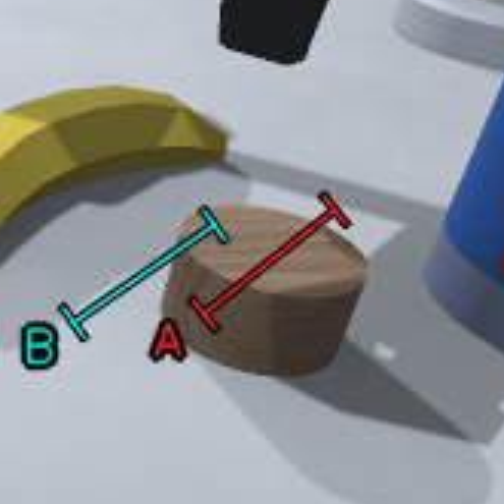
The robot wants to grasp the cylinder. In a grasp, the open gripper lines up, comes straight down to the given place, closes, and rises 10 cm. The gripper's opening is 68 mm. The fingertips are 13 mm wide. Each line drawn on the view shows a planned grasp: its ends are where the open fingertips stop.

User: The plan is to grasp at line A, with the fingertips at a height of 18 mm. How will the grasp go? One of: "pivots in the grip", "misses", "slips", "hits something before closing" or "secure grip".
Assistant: secure grip
